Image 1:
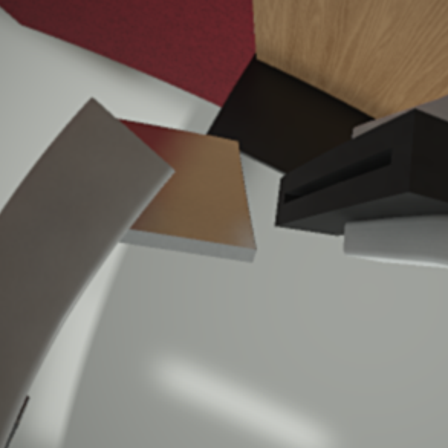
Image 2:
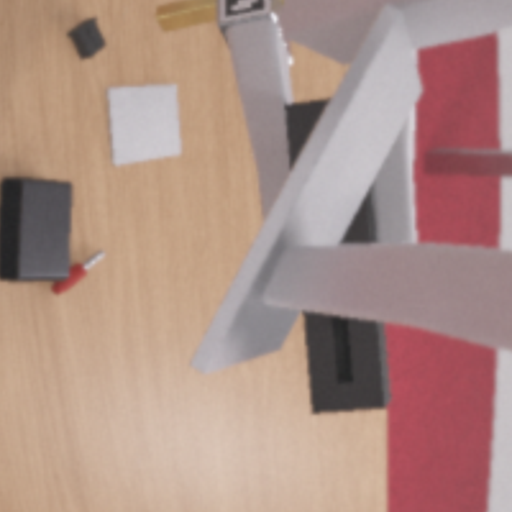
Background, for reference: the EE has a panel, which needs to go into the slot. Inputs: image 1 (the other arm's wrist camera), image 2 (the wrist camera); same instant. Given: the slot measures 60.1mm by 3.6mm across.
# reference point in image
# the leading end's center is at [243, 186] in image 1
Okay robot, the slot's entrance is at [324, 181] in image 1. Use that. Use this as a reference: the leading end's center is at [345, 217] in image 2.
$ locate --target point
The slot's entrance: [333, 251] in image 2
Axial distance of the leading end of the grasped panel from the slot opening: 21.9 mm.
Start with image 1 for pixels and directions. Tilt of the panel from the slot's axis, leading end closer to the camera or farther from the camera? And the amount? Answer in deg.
closer, 4°
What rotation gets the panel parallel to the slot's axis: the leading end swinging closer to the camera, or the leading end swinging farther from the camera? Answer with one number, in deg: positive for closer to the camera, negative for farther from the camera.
-4
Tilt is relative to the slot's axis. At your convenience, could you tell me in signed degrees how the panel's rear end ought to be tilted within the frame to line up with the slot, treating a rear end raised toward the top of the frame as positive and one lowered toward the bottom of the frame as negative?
-2°
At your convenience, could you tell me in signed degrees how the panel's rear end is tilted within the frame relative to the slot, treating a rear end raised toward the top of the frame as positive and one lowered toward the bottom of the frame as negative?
+2°
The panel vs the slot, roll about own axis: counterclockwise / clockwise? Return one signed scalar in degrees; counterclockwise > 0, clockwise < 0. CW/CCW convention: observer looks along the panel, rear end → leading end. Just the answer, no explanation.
-35
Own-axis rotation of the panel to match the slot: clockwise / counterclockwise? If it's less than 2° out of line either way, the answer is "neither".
counterclockwise
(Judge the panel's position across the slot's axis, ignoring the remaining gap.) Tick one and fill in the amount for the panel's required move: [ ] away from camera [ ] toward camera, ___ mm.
Away from camera, 5.0 mm
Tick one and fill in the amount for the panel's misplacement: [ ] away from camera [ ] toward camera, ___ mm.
Toward camera, 5.0 mm
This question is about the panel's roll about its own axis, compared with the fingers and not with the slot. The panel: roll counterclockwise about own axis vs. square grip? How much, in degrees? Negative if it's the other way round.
-26
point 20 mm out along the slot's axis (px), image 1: [250, 166]
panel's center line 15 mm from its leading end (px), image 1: [179, 174]
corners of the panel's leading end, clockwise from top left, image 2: [410, 85], [422, 90], [280, 350], [269, 343]
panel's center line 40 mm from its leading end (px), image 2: [298, 189]
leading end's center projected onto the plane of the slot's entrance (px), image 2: [357, 232]
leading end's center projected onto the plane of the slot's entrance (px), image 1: [328, 202]
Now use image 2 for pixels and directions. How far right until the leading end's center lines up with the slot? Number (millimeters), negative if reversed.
-5.5
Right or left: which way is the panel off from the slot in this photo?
It's off to the right.
